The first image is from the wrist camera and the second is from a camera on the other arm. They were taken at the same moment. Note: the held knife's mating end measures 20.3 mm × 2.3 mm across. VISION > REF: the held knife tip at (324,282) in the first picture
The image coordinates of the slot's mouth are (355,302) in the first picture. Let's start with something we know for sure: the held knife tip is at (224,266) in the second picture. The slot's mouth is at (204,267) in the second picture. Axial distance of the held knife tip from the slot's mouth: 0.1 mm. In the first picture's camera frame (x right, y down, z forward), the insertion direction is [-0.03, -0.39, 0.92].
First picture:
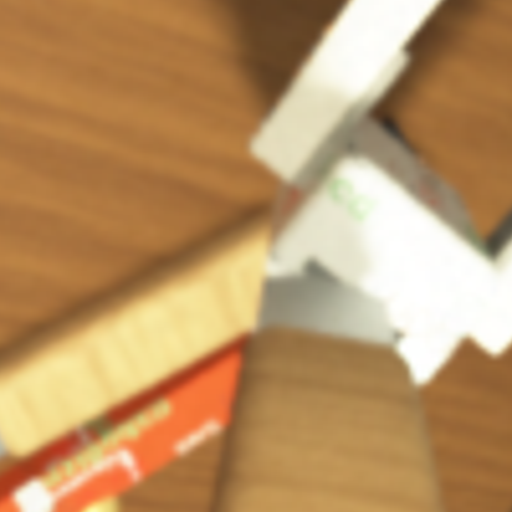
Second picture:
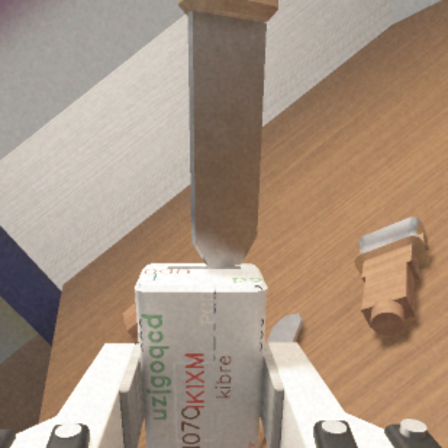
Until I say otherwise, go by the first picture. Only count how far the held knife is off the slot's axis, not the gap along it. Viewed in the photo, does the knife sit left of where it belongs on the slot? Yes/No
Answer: Yes

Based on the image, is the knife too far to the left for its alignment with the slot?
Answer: Yes

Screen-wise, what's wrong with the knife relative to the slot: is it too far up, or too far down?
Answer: It's too far up on the screen.

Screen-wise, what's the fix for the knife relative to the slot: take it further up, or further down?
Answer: Take it further down on the screen.

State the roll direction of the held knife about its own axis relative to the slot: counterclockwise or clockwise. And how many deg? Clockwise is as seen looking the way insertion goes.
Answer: counterclockwise, 29 degrees

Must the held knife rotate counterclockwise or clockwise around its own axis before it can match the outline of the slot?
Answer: clockwise
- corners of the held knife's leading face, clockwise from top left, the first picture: (293,273), (357,284), (356,291), (292,280)
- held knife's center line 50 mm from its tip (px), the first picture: (325,364)
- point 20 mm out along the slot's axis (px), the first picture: (357,333)
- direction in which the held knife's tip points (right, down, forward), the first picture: [-0.03, -0.39, 0.92]
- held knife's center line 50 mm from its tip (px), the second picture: (228,60)
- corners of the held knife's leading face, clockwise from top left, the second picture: (208,268), (239,264), (241,264), (210,269)
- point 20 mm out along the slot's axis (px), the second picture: (203,193)
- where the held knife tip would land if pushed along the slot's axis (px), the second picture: (224,267)
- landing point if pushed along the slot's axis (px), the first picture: (324,282)
